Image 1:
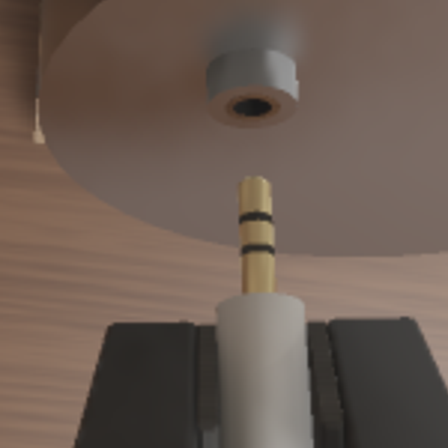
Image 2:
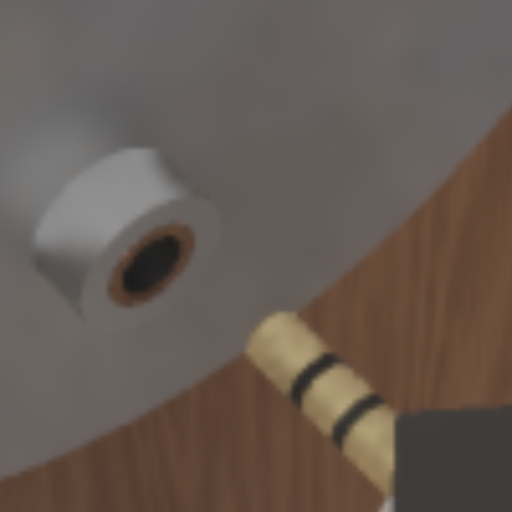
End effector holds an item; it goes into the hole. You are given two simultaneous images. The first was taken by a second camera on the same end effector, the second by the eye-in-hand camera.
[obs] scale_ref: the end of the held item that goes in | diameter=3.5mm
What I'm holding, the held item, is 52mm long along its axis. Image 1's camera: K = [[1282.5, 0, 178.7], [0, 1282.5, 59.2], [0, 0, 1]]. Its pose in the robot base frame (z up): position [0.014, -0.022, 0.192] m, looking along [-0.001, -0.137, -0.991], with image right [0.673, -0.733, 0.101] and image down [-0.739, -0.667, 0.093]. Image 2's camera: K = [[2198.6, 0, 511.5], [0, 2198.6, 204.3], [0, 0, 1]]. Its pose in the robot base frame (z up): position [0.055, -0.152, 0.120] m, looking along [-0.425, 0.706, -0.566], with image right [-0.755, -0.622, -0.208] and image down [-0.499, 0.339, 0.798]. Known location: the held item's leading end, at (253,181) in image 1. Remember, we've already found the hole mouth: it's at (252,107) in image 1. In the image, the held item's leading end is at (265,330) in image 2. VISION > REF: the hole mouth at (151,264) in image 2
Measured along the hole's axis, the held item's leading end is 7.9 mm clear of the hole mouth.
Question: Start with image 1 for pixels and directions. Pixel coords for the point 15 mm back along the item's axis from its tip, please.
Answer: (260,317)

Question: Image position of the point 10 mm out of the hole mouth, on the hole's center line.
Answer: (256,191)

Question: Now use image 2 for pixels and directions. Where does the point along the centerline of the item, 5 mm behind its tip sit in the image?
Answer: (323,387)

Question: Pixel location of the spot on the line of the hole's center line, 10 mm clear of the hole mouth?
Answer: (262,377)

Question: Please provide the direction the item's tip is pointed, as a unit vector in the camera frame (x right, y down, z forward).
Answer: [-0.68, -0.60, 0.43]

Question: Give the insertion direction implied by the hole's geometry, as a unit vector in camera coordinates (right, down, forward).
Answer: [-0.67, -0.61, 0.42]

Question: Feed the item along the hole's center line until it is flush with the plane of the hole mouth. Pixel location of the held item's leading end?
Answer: (179,243)

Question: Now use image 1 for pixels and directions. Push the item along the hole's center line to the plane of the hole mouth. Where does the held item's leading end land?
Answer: (251,116)

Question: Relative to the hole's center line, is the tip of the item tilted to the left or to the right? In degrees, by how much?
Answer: 0 degrees

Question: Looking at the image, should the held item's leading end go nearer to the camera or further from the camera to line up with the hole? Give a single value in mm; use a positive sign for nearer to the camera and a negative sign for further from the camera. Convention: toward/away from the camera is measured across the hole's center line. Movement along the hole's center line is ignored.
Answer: +2.0

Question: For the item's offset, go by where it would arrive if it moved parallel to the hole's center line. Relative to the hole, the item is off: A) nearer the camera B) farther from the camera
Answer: B
